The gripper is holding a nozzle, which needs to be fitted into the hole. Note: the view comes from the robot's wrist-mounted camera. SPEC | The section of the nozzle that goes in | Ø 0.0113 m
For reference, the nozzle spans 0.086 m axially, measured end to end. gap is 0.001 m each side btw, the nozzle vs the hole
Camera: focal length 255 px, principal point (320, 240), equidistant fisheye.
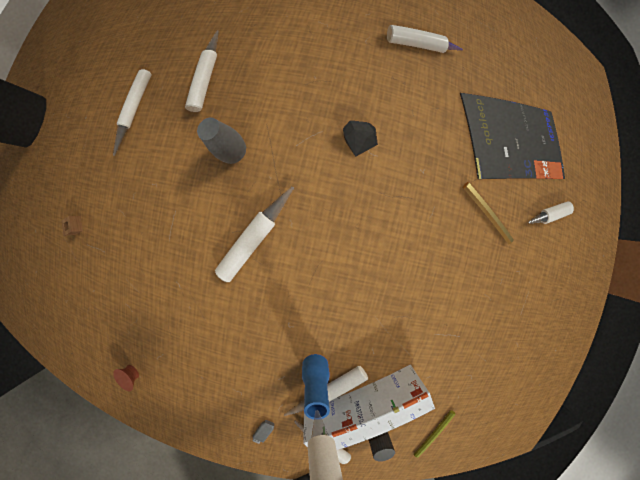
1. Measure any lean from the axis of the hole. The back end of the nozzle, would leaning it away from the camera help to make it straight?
Yes

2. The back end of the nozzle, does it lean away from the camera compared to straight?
No

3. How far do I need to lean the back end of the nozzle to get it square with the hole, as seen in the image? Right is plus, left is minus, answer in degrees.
-3°

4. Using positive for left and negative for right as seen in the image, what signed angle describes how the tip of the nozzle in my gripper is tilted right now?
3°

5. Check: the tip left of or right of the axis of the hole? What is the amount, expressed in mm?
0 mm

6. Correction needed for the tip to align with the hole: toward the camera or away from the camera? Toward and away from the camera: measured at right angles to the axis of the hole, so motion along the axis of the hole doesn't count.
Away

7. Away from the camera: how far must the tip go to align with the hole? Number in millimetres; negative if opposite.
5
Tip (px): (316, 411)
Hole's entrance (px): (316, 411)
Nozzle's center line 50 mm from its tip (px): (325, 471)
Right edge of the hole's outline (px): (327, 410)
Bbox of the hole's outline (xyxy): [306, 404, 327, 417]
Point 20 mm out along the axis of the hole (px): (317, 432)
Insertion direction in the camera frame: [-0.03, -0.08, 1.00]
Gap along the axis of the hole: 5 mm
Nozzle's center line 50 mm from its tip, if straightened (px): (319, 474)
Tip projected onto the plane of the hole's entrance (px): (316, 406)
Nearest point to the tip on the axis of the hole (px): (317, 416)
